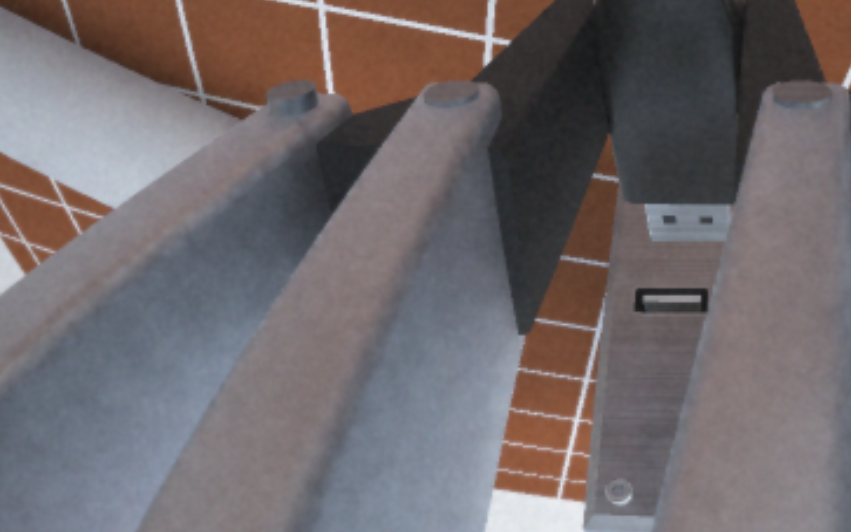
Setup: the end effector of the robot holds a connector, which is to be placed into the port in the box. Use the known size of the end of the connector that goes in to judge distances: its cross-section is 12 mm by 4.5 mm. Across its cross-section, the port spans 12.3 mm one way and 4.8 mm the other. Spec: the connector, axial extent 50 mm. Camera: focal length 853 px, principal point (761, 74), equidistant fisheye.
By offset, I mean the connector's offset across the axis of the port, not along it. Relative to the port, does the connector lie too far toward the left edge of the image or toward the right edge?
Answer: It lies too far toward the right edge.

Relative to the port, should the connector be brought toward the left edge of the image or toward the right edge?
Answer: It should be brought toward the left edge.

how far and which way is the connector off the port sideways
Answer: 5 mm right
